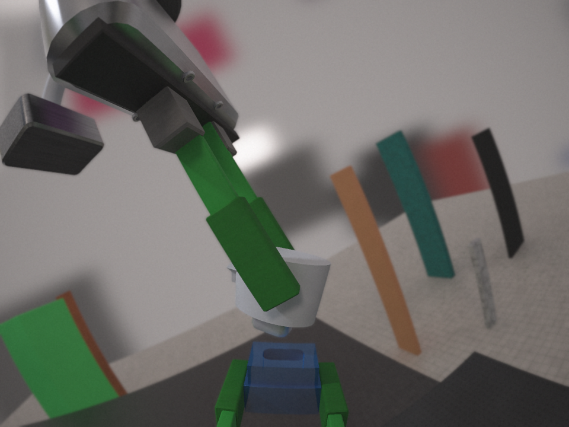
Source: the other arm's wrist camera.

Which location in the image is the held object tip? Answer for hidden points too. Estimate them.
(270, 329)

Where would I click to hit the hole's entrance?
(283, 354)

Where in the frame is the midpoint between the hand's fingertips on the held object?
(287, 284)

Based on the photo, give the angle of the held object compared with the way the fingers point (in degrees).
40 deg

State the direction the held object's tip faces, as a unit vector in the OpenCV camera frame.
[-0.14, 0.99, 0.05]

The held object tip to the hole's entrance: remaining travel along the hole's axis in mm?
10 mm

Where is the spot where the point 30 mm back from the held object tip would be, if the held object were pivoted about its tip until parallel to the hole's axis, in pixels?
(272, 257)

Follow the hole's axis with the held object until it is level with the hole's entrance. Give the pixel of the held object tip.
(270, 350)

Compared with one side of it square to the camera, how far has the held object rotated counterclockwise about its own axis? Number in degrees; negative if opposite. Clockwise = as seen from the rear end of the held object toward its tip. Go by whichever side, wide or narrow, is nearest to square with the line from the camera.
-24

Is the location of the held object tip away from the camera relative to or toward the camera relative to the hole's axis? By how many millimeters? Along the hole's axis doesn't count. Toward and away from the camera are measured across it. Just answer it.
away, 3 mm

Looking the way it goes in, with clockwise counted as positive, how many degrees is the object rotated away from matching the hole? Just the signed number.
+24

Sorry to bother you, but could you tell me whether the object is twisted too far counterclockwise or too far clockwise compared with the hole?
Clockwise

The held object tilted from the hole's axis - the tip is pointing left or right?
left

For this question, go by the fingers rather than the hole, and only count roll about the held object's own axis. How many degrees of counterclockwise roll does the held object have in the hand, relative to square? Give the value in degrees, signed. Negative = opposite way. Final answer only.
-20
